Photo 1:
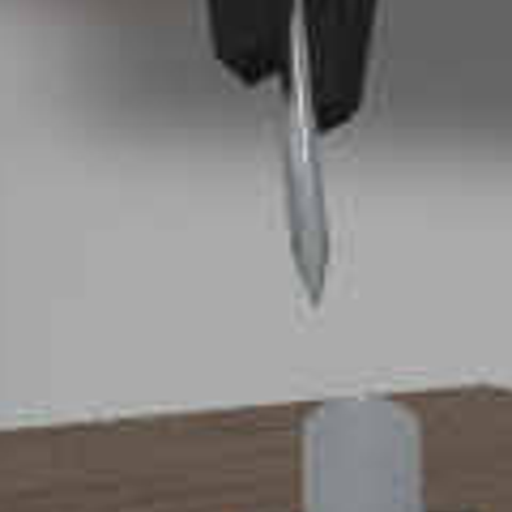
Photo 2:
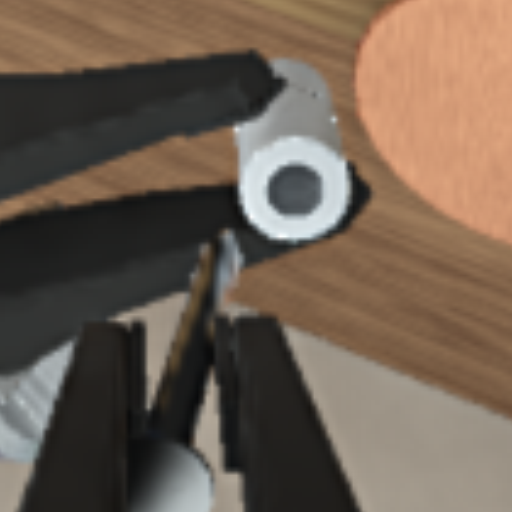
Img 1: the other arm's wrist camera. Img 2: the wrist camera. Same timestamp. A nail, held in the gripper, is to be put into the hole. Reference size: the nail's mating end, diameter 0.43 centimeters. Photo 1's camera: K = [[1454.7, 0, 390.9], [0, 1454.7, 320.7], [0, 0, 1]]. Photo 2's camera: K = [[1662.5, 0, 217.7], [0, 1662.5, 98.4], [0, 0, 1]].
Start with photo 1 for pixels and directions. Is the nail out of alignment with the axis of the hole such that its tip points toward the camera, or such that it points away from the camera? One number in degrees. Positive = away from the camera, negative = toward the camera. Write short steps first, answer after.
Tip at [315, 305]
20 mm back along its center line: [299, 145]
If it were straight, that would be at [313, 155]
The difference has a component of 10.9 px toward the camera
At about 5.26 px/mm, that's 10.9 / 5.26 = 2.1 mm
Its back end leans asin(2.1 / 20) = 6° that way, so its tip points away from the camera
Final answer: 6
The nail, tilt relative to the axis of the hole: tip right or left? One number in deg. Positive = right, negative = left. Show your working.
Tip at [315, 305]
20 mm back along its center line: [299, 145]
If it were straight, that would be at [313, 155]
The difference has a component of 13.0 px left
At about 8.78 px/mm, that's 13.0 / 8.78 = 1.5 mm
Its back end leans asin(1.5 / 20) = 4° that way, so its tip points right
Final answer: 4
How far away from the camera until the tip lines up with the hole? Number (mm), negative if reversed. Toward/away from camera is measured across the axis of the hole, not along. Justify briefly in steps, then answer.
Photo 1: tip at [315, 305], hole at [361, 422]
Photo 2: tip at [227, 233], hole at [295, 190]
Let g be the gap along the axis, d the offset away from photo 1's camera, and s the offset to the right in photo 1
s ≈ -4.5 mm
In photo 1 it looks 12.7 mm out along the axis: 0.9 g - 0.44 d - 0.01 s = 12.7
In photo 2 it looks -7.8 mm across the axis (right is positive): 0.86 d + 0.52 s = -7.8
Solving: g = 11.0 mm, d = -6.3 mm
Final answer: 6.3
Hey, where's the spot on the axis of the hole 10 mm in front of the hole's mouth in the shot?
[358, 341]
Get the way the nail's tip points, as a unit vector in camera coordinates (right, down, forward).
[0.11, 0.91, -0.40]
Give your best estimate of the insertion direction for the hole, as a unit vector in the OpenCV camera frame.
[0.04, 0.87, -0.50]
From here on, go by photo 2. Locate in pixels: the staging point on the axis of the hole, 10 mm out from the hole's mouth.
[300, 224]
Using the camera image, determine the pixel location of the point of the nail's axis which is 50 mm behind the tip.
[154, 485]
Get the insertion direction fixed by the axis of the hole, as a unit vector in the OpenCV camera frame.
[-0.01, -0.31, 0.95]
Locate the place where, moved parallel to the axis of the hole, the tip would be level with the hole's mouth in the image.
[226, 194]
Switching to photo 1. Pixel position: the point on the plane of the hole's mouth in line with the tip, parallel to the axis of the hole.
[317, 396]
